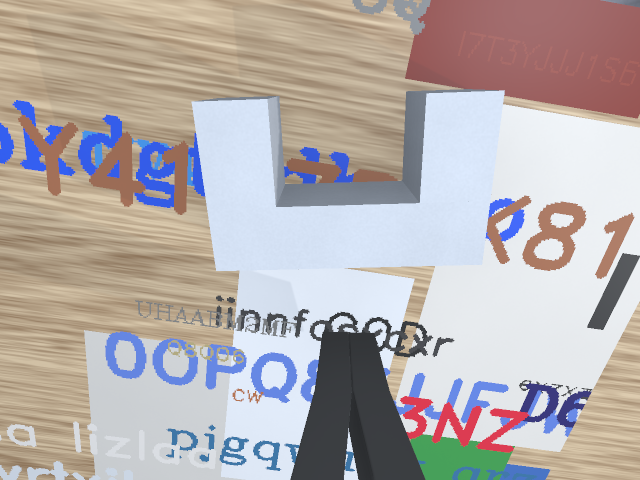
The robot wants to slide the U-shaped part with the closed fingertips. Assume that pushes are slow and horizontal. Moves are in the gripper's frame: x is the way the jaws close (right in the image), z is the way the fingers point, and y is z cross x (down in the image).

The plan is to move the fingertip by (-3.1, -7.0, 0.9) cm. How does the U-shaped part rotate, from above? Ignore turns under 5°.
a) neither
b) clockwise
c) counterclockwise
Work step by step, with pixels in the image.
The push goes from (347, 353) to (251, 153).
In the image, it goes mostly up.
The center of mass is at (345, 191).
The push's line passes left of the center of mass.
Pushing up, left of the center of mass, turns it clockwise.
Answer: b
